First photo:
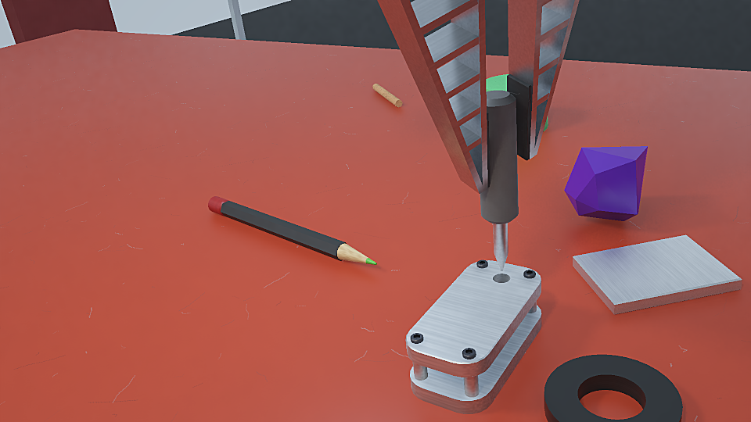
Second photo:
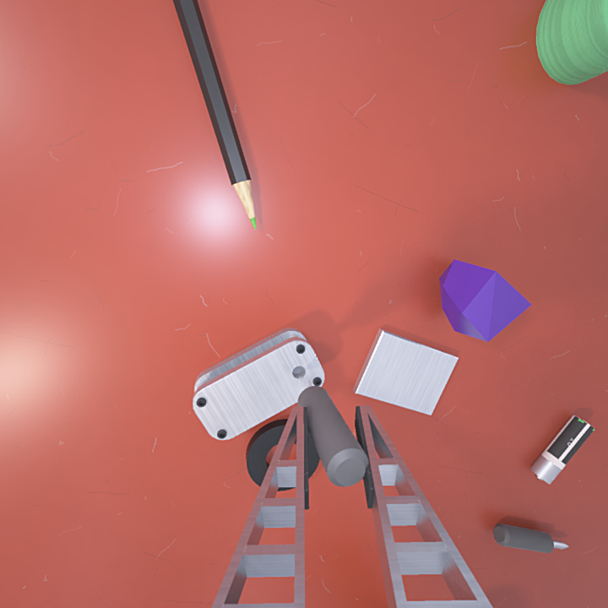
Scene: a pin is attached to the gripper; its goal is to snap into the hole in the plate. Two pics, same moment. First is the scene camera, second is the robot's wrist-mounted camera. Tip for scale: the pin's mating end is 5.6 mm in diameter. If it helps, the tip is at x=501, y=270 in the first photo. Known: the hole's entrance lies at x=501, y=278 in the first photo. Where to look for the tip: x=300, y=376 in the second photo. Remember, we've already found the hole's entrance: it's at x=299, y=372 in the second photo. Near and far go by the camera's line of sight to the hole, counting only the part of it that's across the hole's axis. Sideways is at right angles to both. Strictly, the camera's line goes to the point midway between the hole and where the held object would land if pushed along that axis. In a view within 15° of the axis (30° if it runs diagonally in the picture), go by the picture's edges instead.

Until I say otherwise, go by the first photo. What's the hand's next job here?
It's lined up and straight, so slide it straight in.
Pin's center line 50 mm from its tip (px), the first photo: x=497, y=153
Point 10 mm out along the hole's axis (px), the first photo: x=500, y=256
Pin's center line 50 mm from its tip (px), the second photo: x=329, y=432
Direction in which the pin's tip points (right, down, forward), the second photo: [-0.22, -0.23, 0.95]
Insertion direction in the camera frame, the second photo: [-0.22, -0.23, 0.95]
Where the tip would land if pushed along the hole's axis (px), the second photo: x=299, y=373
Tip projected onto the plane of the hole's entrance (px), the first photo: x=502, y=278
